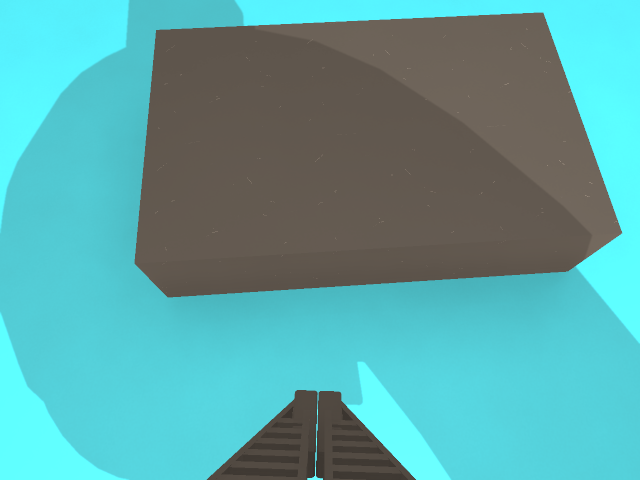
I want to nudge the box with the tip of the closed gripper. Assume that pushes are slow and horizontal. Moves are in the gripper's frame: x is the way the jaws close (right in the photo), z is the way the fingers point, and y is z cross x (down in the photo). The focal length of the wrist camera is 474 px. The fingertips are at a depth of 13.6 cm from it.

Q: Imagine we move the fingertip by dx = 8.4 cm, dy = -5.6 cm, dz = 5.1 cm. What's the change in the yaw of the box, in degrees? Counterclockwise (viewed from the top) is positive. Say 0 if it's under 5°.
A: 14

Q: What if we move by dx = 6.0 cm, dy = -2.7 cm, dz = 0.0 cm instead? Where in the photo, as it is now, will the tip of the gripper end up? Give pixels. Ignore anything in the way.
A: (545, 326)

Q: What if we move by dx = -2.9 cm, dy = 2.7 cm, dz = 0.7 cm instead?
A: (225, 457)

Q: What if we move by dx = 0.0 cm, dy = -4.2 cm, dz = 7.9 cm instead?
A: (325, 197)

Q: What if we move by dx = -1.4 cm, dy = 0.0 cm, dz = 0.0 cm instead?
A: (267, 401)

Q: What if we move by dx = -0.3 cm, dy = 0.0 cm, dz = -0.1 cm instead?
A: (307, 403)

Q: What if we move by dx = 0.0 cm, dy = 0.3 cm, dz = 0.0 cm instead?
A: (317, 410)
